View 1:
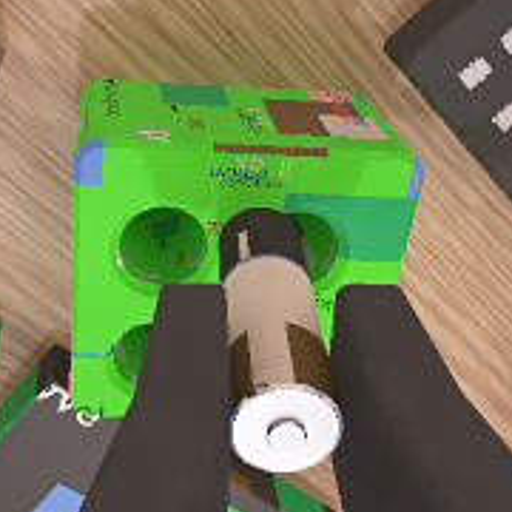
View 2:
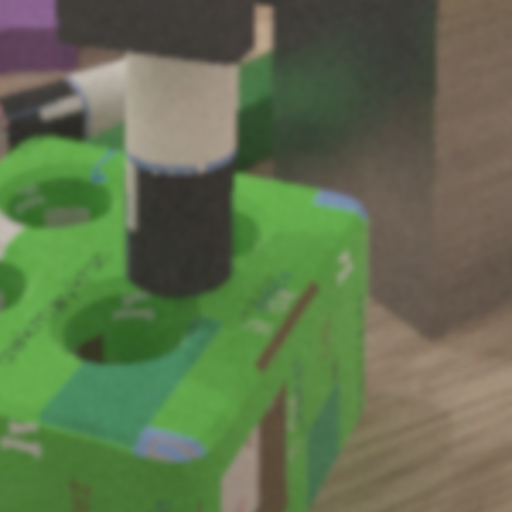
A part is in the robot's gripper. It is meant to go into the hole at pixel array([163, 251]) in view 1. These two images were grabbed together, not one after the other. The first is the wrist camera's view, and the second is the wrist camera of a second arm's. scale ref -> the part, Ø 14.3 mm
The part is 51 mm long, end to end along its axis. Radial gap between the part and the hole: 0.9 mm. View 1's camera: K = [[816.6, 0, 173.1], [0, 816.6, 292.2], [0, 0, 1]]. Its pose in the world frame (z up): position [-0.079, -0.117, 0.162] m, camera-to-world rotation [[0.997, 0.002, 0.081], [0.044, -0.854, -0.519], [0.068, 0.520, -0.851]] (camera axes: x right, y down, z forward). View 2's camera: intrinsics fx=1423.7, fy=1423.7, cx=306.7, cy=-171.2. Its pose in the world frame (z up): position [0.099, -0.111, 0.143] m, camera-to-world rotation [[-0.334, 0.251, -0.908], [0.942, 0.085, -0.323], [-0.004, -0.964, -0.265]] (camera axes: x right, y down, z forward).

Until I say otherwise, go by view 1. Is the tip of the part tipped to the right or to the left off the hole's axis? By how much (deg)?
Right, 5°
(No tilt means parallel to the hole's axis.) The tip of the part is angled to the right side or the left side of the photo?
It is angled to the right side.
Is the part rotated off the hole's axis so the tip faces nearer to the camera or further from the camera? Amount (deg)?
Further, 1°
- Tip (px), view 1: (258,243)
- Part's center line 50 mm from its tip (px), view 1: (285,431)
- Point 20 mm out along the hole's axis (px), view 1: (171,312)
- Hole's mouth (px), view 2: (205,225)
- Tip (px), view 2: (179,273)
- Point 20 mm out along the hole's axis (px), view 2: (202,98)
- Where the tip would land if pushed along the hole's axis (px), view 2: (179,291)
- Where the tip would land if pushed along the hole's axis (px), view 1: (256,235)
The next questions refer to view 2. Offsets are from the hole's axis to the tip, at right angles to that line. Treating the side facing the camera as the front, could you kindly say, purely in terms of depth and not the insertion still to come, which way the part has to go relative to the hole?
Toward the back
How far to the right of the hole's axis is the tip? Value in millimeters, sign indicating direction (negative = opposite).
-3.8
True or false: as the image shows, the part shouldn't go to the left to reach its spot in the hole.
True
